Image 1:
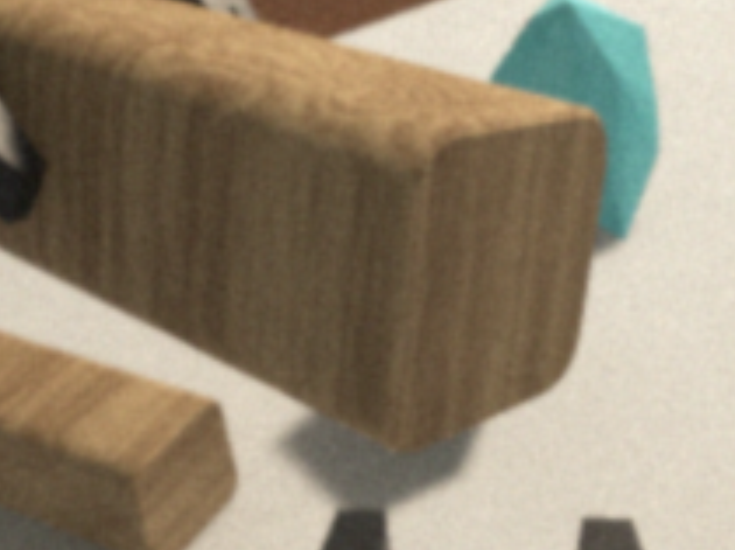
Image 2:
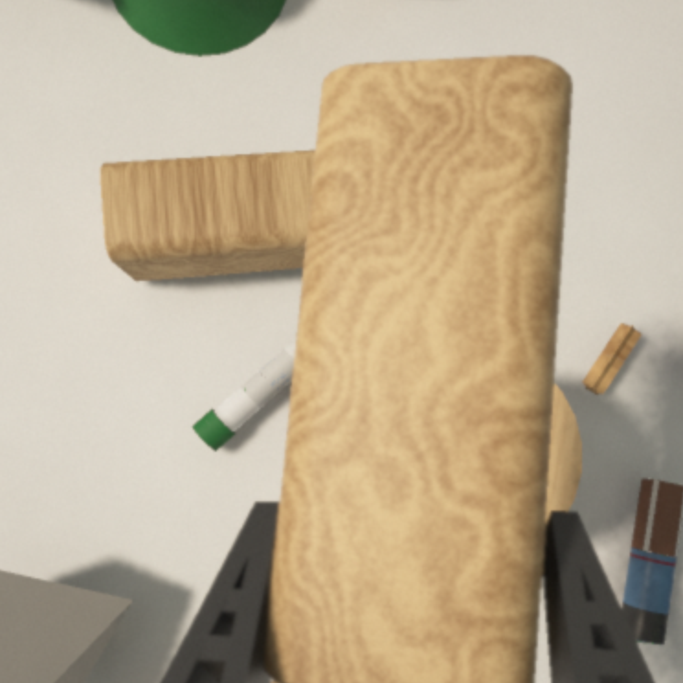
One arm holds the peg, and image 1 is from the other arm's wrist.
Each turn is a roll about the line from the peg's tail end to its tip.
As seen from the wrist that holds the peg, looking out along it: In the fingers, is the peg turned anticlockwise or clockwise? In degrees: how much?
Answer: Anticlockwise, 12 degrees
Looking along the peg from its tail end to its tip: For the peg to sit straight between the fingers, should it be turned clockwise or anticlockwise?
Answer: Clockwise
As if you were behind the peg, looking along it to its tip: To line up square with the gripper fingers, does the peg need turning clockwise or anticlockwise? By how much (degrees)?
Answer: Clockwise, 12 degrees
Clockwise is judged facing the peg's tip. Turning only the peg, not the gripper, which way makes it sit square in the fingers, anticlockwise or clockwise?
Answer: Anticlockwise
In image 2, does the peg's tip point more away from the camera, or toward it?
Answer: Away
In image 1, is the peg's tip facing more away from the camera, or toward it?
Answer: Toward
